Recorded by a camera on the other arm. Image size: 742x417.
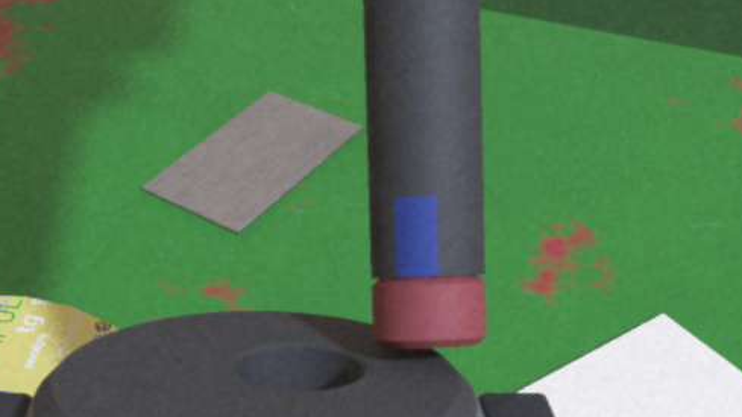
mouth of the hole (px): (299,365)
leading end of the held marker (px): (429,345)
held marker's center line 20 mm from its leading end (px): (425,183)
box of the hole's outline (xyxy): [234, 343, 364, 389]
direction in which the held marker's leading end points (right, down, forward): [0.04, 1.00, 0.09]
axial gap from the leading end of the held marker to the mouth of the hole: 2.1 mm
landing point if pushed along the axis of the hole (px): (428,360)
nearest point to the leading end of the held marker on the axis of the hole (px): (299,349)
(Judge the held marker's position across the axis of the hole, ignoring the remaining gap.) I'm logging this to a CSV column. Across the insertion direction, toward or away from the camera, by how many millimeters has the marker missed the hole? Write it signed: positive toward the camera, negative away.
-3.3
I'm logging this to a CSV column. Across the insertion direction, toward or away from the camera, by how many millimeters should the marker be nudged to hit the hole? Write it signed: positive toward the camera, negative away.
3.3
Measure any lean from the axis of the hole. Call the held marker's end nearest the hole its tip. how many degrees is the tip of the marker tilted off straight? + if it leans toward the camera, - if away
+16°
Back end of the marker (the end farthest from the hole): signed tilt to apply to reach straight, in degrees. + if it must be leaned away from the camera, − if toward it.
-16°
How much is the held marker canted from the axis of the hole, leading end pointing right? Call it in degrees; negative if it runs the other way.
+4
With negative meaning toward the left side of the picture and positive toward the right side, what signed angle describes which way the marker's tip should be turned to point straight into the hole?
-4°
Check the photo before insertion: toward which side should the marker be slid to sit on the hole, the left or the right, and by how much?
The left, 16.1 mm
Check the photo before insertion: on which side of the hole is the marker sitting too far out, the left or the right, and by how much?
The right, 16.1 mm
